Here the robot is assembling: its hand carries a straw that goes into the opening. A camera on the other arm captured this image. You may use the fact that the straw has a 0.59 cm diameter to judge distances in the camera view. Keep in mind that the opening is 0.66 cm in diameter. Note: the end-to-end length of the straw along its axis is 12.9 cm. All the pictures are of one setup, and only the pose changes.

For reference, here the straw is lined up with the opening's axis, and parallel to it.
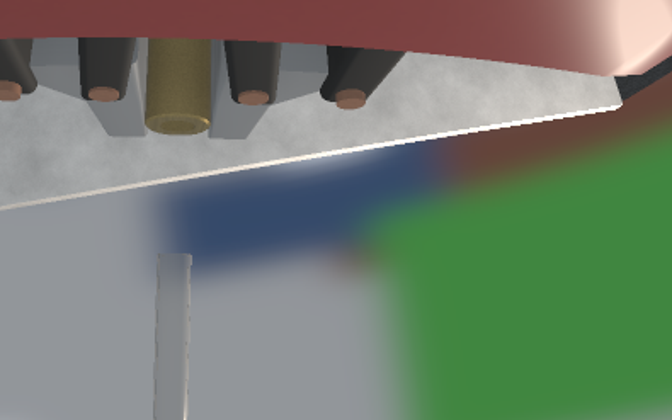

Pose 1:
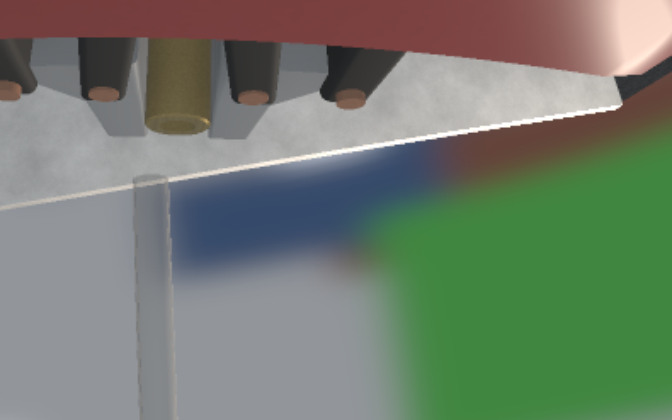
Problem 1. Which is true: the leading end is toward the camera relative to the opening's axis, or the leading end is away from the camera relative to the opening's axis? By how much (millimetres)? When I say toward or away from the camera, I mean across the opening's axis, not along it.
6.2 mm toward
